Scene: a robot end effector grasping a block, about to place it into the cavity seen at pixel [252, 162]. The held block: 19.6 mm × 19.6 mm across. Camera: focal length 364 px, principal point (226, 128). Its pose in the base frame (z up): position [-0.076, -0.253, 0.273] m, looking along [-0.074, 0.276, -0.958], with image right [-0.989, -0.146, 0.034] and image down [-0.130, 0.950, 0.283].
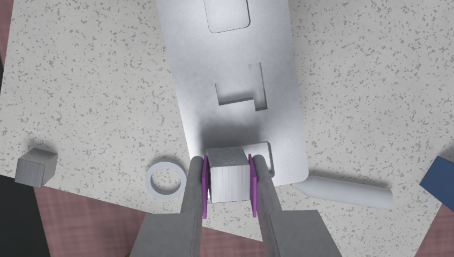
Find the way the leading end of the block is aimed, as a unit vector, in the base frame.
[0.10, -0.01, -0.99]
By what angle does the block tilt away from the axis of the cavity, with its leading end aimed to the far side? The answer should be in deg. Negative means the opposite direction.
-2
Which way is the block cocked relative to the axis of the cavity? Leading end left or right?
Left
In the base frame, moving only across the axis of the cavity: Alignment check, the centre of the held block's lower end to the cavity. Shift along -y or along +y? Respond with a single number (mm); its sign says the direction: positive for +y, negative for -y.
+0.3
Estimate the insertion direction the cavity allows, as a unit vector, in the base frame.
[0.00, 0.00, -1.00]
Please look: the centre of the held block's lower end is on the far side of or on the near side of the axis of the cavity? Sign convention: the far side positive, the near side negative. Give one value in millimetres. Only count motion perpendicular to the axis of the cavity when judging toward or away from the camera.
-5.4
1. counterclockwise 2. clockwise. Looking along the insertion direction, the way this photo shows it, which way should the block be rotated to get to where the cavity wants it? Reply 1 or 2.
1
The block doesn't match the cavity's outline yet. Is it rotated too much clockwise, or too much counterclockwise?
It's rotated too much clockwise.
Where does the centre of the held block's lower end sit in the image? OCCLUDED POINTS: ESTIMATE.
(224, 164)
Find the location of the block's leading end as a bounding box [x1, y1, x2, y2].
[206, 147, 241, 181]
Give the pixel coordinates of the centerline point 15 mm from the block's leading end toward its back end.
(228, 176)
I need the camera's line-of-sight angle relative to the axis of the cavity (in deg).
23
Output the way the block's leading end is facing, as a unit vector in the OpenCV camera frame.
[-0.13, -0.30, 0.94]
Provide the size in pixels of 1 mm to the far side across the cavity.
1.6
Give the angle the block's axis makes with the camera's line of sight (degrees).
24
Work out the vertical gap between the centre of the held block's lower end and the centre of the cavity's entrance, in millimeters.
8.3
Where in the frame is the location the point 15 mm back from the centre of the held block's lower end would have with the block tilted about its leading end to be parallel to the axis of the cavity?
(225, 175)
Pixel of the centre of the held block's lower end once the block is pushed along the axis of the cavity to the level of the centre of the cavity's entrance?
(223, 158)
